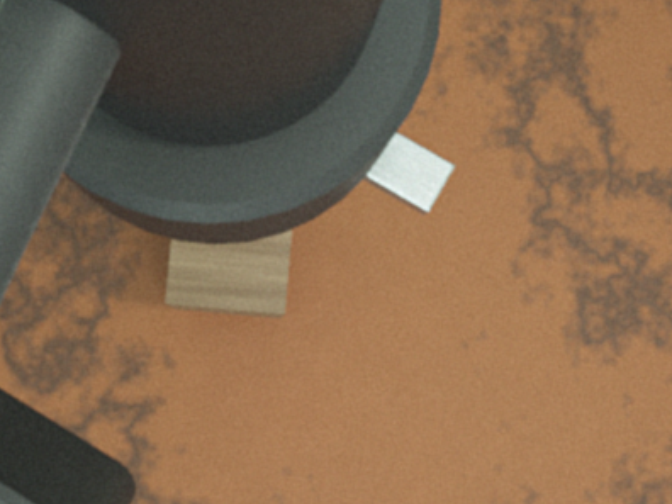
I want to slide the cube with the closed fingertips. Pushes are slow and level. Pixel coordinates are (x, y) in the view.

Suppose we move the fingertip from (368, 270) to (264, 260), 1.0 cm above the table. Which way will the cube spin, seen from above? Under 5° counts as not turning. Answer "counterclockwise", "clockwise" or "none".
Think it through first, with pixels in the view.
In the view, it goes mostly left.
The center of mass is at (231, 256).
The push's line passes through the center of mass.
Pushing left, through the center of mass, slides it with almost no turn.
Answer: none
